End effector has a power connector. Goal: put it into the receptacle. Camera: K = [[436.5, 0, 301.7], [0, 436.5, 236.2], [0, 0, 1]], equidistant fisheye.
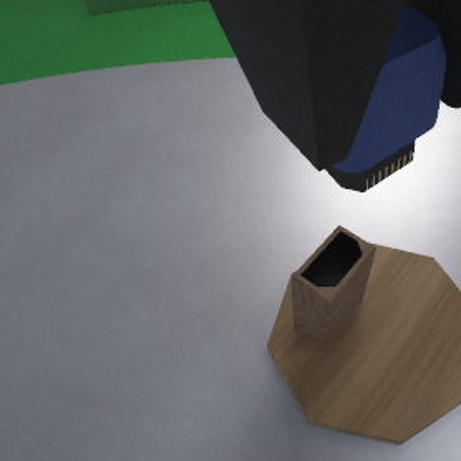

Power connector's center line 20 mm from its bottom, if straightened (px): [388, 77]
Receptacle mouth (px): [335, 261]
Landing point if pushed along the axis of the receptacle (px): [355, 263]
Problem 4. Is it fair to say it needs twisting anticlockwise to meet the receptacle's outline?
Yes
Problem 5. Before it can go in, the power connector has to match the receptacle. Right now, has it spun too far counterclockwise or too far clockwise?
clockwise
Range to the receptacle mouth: 11.5 cm
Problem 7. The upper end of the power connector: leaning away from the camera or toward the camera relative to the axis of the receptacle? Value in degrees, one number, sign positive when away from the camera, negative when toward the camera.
-9.5
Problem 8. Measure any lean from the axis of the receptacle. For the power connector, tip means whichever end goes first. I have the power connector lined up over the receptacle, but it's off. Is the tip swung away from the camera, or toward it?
Away from the camera.
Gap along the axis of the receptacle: 38 mm
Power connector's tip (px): [374, 162]
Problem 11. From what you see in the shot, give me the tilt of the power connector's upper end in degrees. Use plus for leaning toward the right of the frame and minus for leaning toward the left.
-5.6°
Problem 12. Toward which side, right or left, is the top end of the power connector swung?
left
